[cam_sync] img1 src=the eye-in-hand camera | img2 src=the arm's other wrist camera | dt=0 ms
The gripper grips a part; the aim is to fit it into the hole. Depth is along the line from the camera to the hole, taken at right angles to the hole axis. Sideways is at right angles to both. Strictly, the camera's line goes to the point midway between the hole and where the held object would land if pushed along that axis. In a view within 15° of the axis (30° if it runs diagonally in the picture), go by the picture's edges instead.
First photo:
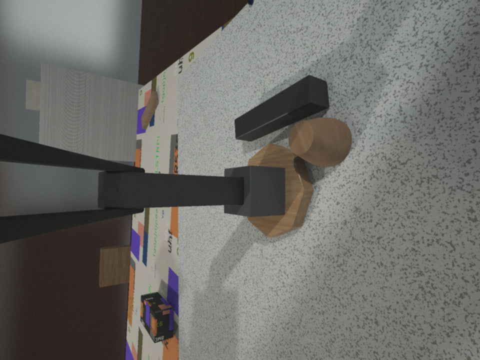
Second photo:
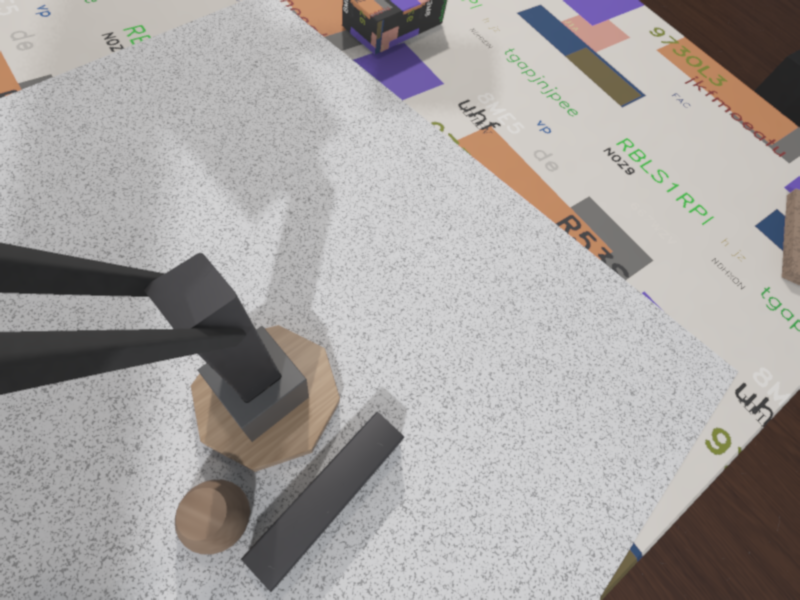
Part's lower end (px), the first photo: (235, 190)
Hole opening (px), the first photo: (236, 191)
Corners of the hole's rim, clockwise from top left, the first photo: (229, 177), (244, 176), (243, 205), (228, 204)
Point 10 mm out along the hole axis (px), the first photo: (223, 190)
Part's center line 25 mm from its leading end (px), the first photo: (202, 190)
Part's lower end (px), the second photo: (252, 373)
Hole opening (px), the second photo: (252, 374)
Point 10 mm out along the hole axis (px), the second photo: (248, 366)
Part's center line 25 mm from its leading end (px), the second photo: (238, 355)
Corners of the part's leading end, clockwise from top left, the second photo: (221, 371), (257, 345), (282, 375), (246, 403)
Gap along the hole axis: 1 mm
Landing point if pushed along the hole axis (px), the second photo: (252, 374)
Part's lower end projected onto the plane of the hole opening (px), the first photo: (236, 190)
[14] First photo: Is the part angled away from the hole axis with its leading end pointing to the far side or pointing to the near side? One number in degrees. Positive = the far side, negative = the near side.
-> 4
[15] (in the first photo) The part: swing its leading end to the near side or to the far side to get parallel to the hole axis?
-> Near side
